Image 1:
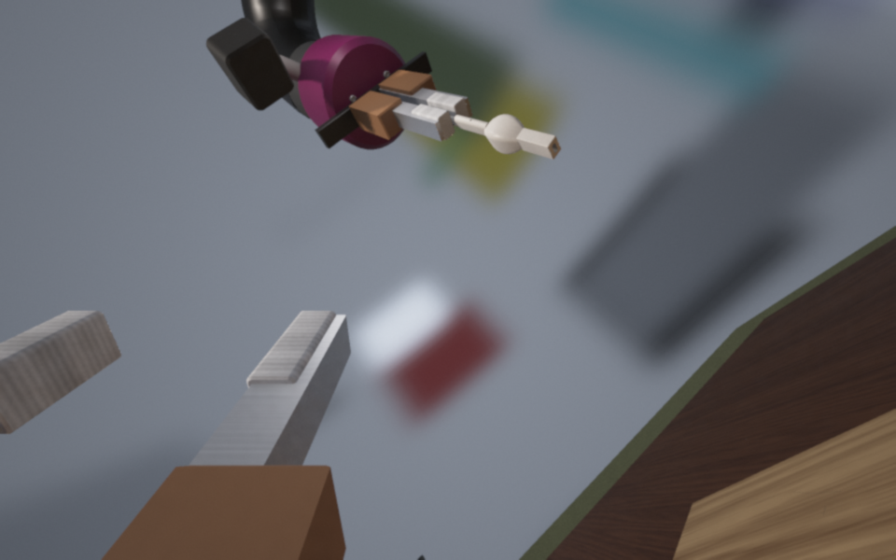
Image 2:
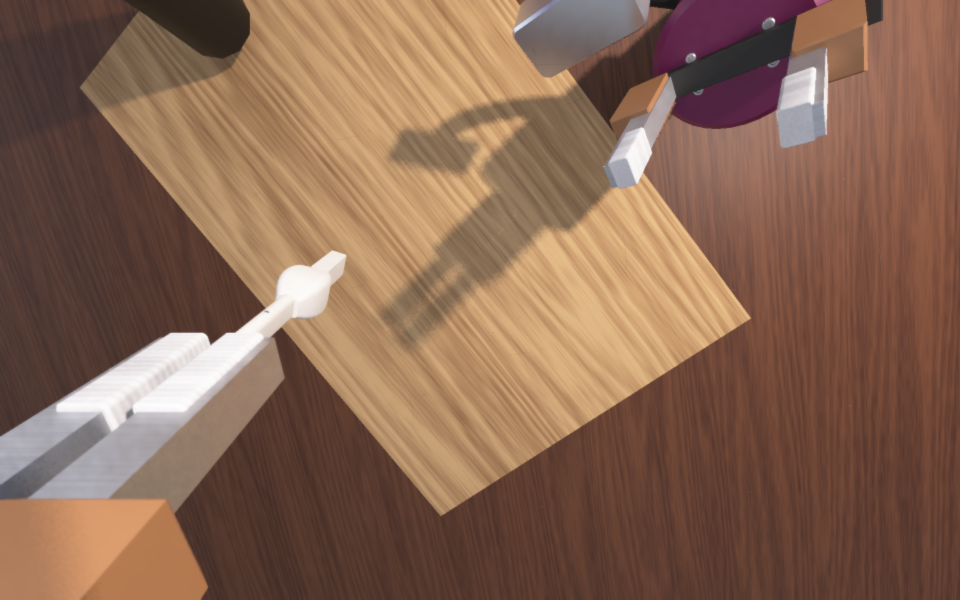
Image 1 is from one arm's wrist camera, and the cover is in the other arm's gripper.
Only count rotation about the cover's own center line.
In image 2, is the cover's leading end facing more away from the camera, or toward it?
Away
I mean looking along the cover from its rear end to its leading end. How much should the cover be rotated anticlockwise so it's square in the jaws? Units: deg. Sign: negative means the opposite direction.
18.7
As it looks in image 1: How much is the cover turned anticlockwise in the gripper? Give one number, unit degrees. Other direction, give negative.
18.7
